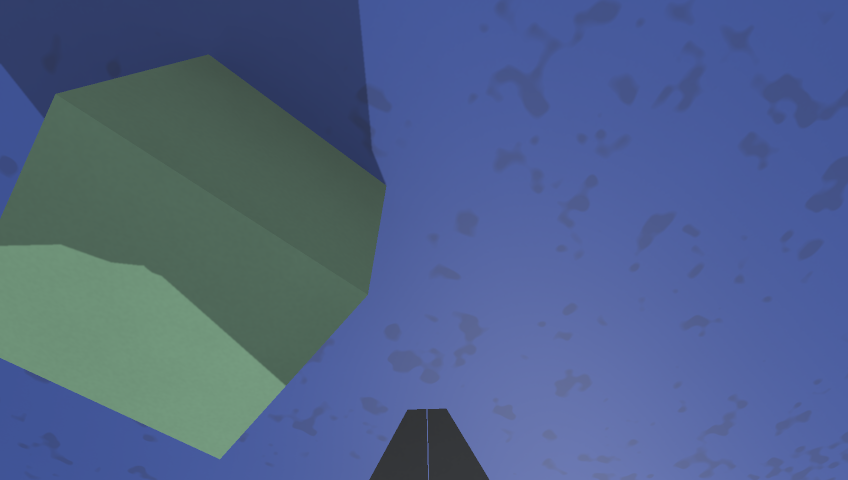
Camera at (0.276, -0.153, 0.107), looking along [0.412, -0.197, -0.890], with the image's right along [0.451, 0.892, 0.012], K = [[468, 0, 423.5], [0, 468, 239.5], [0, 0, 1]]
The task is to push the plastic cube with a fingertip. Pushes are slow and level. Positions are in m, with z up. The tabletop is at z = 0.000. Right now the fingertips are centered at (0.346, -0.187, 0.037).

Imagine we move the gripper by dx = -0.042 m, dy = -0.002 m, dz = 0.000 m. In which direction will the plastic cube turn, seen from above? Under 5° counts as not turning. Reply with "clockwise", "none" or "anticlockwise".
anticlockwise
